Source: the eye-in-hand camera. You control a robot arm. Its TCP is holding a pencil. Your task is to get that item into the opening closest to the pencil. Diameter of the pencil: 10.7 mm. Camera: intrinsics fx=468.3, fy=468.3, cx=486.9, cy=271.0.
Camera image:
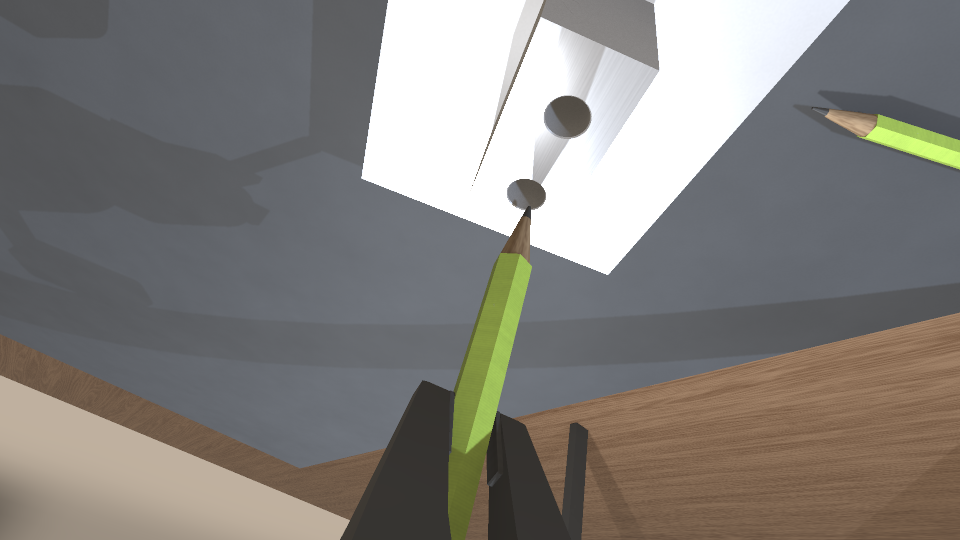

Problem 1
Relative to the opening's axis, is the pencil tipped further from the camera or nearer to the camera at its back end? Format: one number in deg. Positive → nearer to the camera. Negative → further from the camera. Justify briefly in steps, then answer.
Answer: If it were straight, the pencil would be seen about 41° from end-on
It's seen about 42° from end-on
Its back end leans 42 - 41 = 1° further from the camera, so its leading end points nearer to the camera
Final answer: -1

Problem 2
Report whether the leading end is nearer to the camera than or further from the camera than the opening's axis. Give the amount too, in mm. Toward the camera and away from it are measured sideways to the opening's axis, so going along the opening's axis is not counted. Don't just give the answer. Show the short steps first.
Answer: Leading end at [529, 207], opening at [526, 195]
Gap along the axis ≈ 2.2 mm
Pushed straight in, it lands at [530, 202]
Its miss has a component of 6.2 px further from the camera
Scale that way ≈ 2.57 px/mm
Offset = 6.2 / 2.57 = 2.4 mm
Final answer: further, 2.4 mm

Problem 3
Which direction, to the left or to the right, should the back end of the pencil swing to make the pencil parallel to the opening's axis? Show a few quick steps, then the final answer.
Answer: Leading end at [529, 207]
50 mm back along its center line: [489, 346]
If it were straight, that would be at [498, 345]
The difference has a component of 8.3 px to the left
At about 4.28 px/mm, that's 8.3 / 4.28 = 1.9 mm
Its back end leans asin(1.9 / 50) = 2° that way, so its leading end points to the right
Final answer: right
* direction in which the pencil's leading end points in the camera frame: [0.24, -0.74, 0.63]
